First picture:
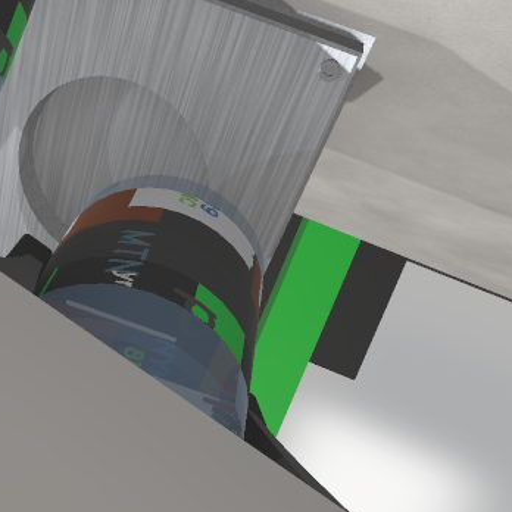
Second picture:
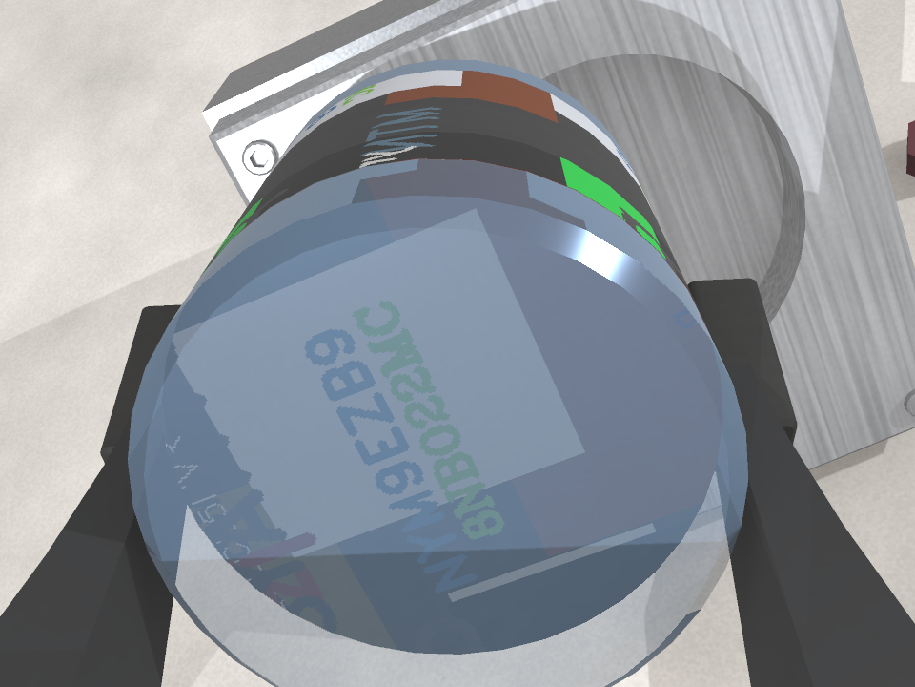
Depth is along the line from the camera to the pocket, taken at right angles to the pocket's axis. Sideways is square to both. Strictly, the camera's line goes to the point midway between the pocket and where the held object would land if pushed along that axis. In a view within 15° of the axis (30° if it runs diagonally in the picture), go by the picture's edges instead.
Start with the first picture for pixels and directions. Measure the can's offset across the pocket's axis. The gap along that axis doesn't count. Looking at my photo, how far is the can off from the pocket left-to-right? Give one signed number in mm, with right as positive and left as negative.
+19 mm
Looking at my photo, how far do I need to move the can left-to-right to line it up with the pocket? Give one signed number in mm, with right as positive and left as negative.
-19 mm
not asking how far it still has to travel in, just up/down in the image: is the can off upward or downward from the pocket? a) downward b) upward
a
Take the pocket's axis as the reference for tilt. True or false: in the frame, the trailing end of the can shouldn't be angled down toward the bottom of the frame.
True
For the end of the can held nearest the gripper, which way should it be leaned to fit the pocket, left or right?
left
